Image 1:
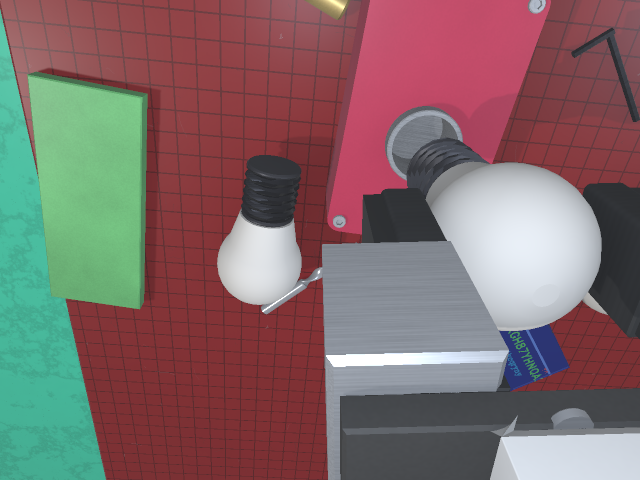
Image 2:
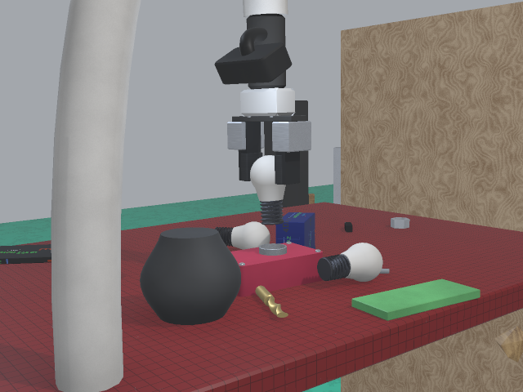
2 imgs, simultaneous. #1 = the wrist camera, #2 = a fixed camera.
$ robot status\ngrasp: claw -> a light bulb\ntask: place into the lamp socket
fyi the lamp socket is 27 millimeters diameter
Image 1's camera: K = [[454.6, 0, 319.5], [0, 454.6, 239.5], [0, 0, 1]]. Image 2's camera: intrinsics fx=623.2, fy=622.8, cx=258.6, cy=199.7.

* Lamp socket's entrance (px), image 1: (425, 148)
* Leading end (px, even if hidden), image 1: (440, 171)
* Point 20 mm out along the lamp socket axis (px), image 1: (436, 165)
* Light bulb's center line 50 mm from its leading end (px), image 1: (498, 239)
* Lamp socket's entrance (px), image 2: (272, 246)
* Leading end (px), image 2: (272, 223)
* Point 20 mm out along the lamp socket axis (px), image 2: (272, 228)
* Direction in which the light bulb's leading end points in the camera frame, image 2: [0.06, 0.99, 0.10]
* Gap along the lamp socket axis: 2.58 cm
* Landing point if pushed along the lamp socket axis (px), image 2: (272, 246)
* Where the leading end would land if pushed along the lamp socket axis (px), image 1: (425, 148)
